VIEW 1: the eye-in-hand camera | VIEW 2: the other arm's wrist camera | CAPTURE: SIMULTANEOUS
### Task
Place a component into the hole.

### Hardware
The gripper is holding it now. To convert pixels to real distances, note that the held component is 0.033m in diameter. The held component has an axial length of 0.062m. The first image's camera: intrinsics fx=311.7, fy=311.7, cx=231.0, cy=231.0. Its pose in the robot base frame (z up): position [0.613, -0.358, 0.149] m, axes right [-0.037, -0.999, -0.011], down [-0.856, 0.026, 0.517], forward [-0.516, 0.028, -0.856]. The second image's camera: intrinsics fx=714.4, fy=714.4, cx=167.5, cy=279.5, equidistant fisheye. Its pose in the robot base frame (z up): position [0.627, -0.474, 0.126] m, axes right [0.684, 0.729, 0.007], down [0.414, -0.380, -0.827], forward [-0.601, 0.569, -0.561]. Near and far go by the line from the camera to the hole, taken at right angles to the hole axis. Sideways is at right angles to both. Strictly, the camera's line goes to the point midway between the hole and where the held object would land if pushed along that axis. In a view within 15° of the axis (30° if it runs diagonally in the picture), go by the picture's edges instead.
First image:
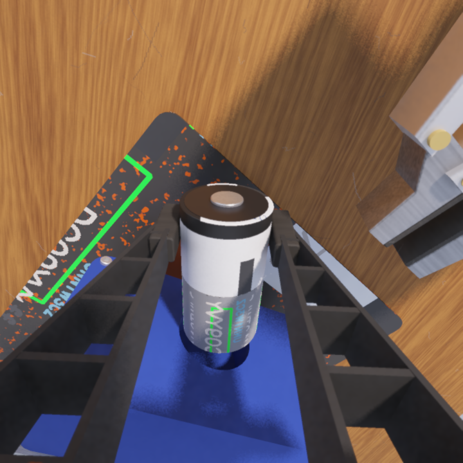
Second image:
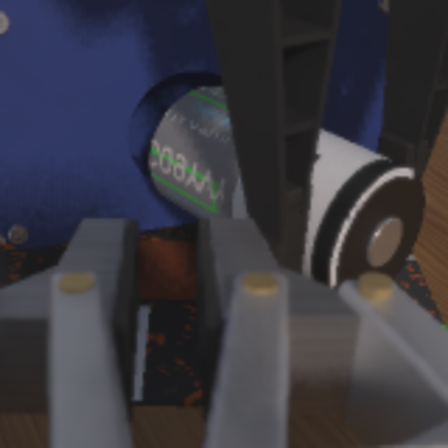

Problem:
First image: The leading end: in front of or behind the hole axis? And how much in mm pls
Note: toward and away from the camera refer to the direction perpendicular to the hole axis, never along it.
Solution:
Behind, 1.3 mm

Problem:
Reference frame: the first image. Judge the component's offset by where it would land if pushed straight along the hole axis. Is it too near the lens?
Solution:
No

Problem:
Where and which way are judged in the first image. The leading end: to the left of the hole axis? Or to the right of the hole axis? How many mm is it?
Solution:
Left, 0.9 mm

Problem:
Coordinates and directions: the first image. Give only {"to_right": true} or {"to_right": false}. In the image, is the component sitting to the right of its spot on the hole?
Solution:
{"to_right": false}

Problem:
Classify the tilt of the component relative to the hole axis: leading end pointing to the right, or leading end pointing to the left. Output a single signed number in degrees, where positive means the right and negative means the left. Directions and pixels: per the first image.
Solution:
18.9

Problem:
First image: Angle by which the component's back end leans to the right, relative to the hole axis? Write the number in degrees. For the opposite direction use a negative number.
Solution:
-18.9
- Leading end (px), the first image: (220, 322)
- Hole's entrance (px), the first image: (215, 334)
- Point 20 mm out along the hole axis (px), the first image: (232, 305)
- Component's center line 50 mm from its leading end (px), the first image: (225, 227)
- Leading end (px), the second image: (198, 145)
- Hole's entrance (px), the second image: (189, 131)
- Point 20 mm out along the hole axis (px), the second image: (215, 160)
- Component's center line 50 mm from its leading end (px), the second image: (343, 219)
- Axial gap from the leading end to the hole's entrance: 6.7 mm
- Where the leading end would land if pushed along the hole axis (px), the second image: (190, 136)
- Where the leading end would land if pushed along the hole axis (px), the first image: (214, 332)

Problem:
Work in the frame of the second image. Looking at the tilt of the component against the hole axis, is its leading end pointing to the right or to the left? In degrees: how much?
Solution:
Left, 20.3°

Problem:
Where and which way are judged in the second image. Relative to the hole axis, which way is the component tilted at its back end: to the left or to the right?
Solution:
Right
